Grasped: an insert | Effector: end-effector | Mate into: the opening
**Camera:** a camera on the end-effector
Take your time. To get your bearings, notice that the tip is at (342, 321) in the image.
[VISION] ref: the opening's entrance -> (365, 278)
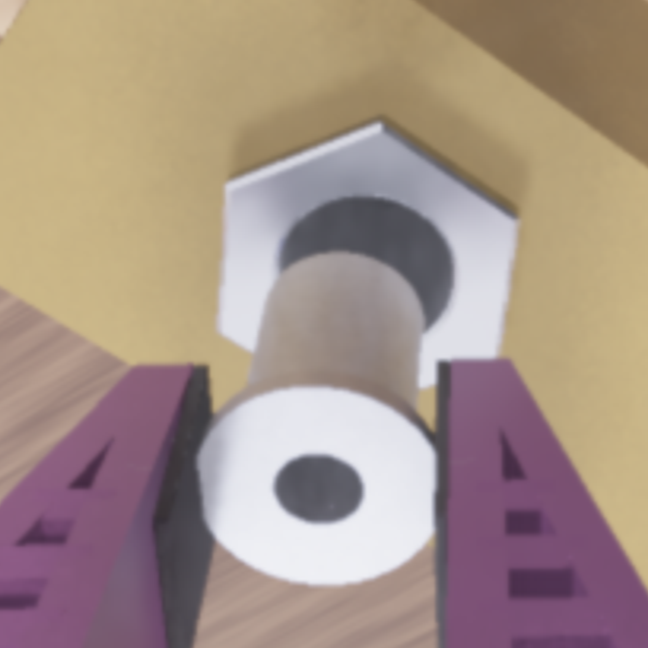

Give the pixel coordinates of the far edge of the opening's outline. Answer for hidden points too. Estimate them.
(356, 353)
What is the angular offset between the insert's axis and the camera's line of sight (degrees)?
34
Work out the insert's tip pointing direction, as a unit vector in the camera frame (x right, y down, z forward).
[0.02, -0.56, 0.83]
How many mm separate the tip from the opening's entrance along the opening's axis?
8.2 mm
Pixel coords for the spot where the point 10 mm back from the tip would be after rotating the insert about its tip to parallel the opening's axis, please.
(333, 393)
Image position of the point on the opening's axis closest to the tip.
(359, 330)
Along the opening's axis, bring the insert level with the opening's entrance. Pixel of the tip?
(349, 270)
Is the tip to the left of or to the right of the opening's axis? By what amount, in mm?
1.3 mm left
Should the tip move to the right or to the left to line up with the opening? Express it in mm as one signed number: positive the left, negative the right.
-1.3
